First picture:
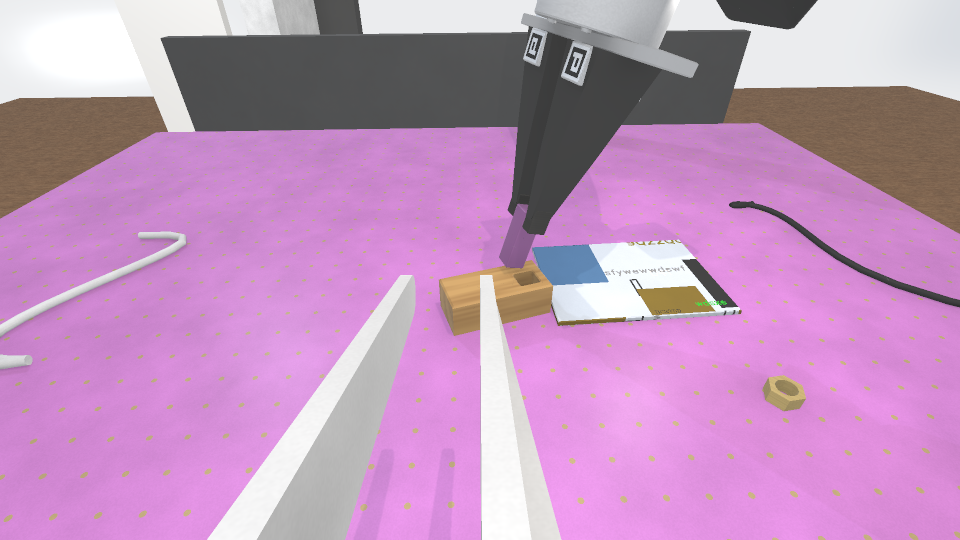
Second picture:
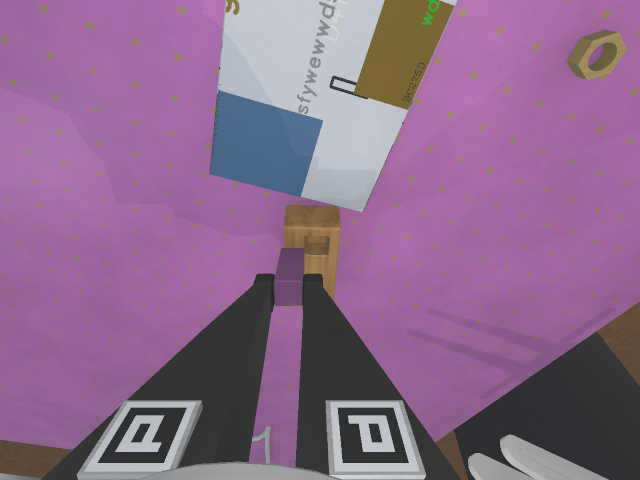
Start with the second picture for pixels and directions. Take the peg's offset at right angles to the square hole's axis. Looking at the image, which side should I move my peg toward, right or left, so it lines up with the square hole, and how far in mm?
Right, 13.3 mm

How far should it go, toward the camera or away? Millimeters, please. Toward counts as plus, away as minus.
+6.2 mm

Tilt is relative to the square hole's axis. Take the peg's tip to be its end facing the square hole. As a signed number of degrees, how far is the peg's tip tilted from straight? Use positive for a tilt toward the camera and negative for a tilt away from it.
-17°

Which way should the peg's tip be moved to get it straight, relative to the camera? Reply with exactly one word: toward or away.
toward
